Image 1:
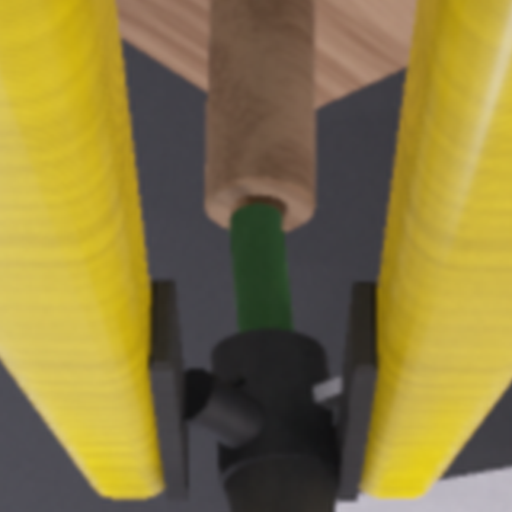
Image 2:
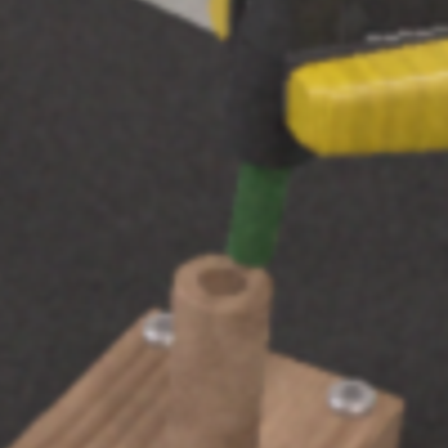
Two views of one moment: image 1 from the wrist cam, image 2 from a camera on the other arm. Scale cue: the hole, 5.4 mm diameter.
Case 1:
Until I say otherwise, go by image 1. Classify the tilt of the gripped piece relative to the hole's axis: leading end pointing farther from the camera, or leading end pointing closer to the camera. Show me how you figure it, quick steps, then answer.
If it were straight, the gripped piece would be seen about 60° from end-on
It's seen about 57° from end-on
Its rear end leans 60 - 57 = 3° closer to the camera, so its leading end points farther from the camera
=> farther

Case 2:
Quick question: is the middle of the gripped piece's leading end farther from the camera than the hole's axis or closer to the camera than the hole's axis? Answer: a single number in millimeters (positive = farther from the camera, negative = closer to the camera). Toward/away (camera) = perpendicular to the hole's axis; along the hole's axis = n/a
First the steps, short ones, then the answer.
Image 1: leading end at (255, 218), hole at (259, 209)
Image 2: leading end at (250, 253), hole at (223, 280)
Let g be the gap along the axis, d the offset away from image 1's camera, and s the offset to the right in image 1
s ≈ -0.4 mm
In image 1 it looks 0.8 mm out along the axis: 0.87 g + 0.5 d = 0.8
In image 2 it looks 2.7 mm across the axis (right is positive): -0.93 d + 0.37 s = 2.7
Solving: g = 2.7 mm, d = -3.1 mm
=> -3.1
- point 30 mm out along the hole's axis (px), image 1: (256, 501)
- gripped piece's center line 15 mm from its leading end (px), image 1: (268, 357)
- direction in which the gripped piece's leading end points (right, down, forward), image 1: [-0.10, -0.90, 0.43]
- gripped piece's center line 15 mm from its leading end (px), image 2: (271, 138)
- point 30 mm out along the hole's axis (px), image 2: (238, 26)
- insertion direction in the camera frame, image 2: [-0.10, 0.79, 0.61]
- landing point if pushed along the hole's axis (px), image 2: (248, 274)
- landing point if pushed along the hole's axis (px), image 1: (255, 193)

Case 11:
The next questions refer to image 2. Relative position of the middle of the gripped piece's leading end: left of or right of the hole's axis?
right

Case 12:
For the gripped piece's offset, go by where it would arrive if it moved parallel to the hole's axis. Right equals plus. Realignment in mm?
-2.7 mm

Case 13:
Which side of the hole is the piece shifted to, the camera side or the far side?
The far side, 1.6 mm.

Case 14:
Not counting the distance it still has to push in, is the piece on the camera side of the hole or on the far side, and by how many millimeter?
On the far side, 1.6 mm.

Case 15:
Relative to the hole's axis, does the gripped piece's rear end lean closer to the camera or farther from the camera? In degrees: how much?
4° closer

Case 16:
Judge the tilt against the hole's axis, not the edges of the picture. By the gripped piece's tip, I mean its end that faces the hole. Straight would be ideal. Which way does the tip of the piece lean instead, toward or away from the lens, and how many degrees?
Away from the lens, 4°
